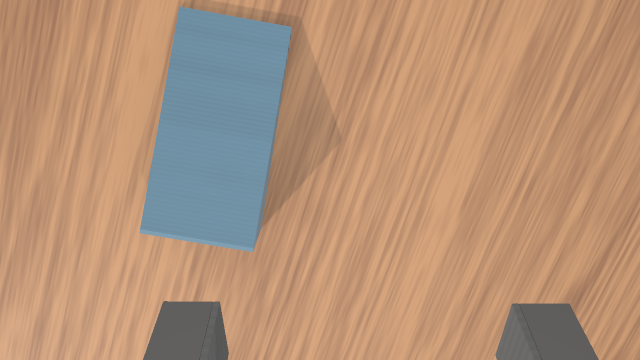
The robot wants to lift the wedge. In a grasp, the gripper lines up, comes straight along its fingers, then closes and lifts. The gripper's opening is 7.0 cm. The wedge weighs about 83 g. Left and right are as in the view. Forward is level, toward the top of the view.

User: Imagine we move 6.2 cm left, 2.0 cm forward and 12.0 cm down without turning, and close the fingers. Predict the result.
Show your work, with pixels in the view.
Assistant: Open fingertips: [143, 152] and [289, 153]
Their height above the table: 1.2 cm
Way in: clear.
The fingers overlap it by 1.9 cm from their tips.
Width at the pads: 5.6 cm
Once gripped, the pads press on it about 10° from head-on.
Weight: about 83 g
Center of mass: [215, 155]
The pads can hold that.
Answer: It's held firmly, and lifts cleanly.
